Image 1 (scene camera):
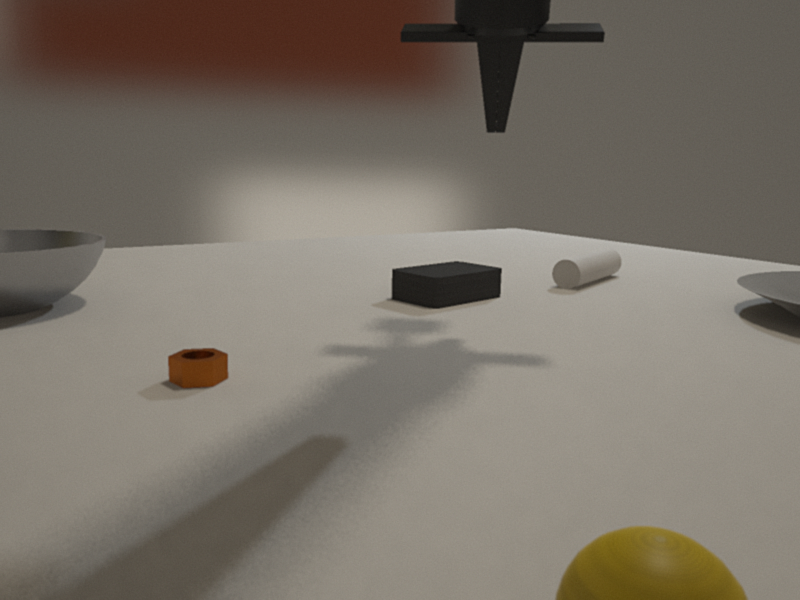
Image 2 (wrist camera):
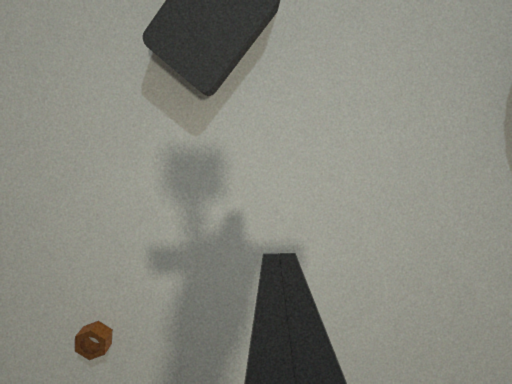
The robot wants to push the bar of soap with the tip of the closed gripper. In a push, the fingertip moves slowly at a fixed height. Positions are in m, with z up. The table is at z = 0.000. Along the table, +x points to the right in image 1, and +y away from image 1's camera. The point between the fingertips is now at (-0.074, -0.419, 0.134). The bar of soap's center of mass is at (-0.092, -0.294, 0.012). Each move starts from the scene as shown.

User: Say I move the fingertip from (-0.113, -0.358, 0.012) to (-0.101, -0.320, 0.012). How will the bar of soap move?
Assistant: It slides along with almost no turn.

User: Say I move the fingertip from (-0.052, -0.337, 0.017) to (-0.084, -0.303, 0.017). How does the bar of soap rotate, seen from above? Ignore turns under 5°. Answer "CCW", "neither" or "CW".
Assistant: neither

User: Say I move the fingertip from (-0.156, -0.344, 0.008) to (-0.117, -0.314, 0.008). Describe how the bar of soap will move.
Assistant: It slides along with almost no turn.

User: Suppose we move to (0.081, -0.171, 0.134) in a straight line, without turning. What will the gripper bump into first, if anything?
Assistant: Nothing

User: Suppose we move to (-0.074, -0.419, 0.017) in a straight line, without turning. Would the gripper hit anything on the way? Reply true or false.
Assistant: false

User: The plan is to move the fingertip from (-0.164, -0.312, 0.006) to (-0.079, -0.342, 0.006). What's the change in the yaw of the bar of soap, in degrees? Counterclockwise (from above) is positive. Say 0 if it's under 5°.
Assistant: 24
